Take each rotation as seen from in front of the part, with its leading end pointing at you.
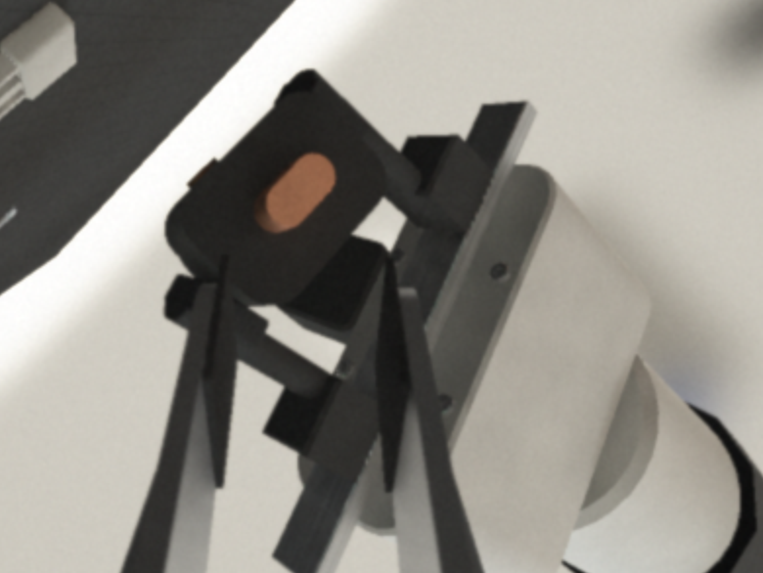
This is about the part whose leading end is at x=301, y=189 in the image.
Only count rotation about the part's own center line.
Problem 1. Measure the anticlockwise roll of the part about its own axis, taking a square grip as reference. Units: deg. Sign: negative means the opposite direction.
-15

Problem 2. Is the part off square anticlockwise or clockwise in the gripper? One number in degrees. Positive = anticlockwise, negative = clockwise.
-15

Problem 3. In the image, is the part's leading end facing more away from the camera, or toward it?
toward
